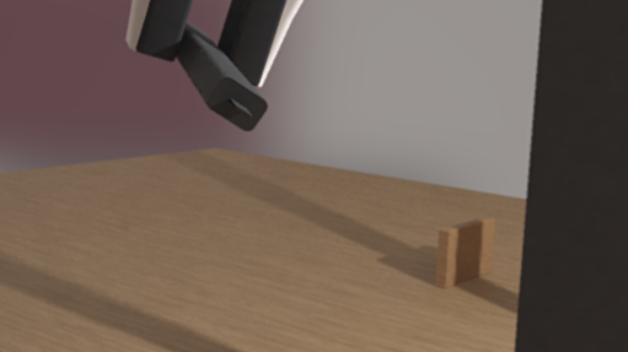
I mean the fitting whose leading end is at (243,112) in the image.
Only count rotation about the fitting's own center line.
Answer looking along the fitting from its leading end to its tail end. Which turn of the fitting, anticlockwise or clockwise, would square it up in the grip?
anticlockwise

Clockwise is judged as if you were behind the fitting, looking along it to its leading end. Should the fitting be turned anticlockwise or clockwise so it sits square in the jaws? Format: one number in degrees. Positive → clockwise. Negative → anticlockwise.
17

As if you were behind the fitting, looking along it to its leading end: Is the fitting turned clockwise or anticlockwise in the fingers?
anticlockwise
